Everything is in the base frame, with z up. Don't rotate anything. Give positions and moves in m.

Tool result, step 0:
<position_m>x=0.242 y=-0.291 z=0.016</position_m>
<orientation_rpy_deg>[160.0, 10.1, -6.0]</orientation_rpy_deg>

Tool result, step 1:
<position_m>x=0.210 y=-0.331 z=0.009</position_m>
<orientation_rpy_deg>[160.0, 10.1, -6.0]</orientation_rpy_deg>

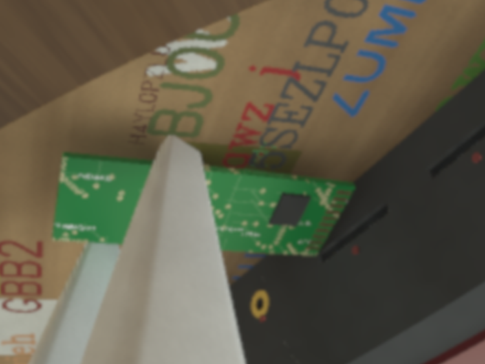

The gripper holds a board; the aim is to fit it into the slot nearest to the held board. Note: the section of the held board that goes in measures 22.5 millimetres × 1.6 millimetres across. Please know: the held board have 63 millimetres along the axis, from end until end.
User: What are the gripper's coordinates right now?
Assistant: x=0.210 y=-0.331 z=0.009
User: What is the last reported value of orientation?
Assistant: [160.0, 10.1, -6.0]
